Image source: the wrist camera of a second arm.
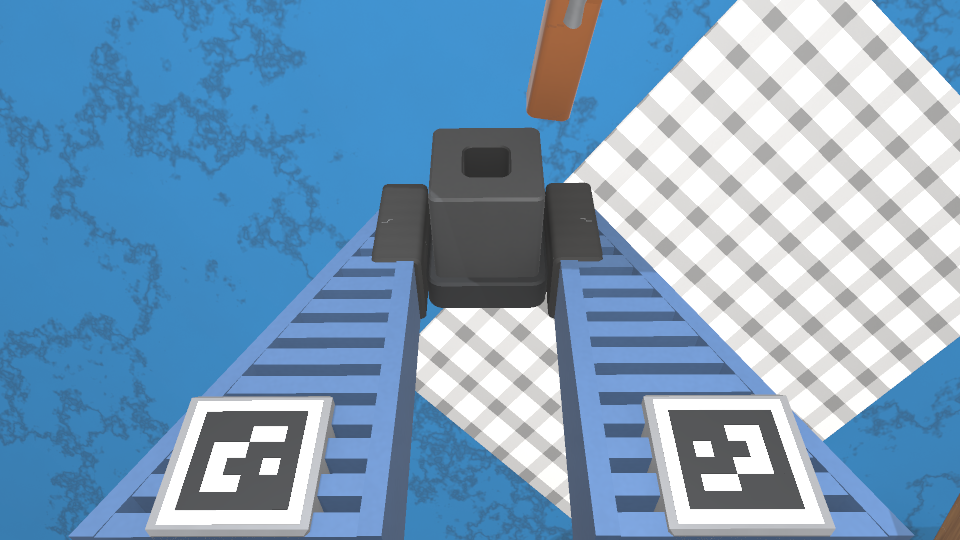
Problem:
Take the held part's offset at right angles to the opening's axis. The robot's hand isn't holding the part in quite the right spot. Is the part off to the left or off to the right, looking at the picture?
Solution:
It's off to the right.
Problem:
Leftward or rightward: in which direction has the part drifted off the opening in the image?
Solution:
Rightward
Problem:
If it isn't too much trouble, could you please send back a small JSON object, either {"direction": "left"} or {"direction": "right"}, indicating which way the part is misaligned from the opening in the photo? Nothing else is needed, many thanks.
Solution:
{"direction": "right"}
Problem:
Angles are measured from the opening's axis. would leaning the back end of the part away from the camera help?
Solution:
yes
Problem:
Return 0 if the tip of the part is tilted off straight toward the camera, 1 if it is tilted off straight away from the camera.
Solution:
1
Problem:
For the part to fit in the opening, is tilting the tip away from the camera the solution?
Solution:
No
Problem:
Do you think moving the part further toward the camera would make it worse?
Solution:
No
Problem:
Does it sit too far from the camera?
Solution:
Yes.
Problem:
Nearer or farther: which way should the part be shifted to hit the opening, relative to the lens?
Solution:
Nearer
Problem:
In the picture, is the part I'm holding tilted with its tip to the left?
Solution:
Yes
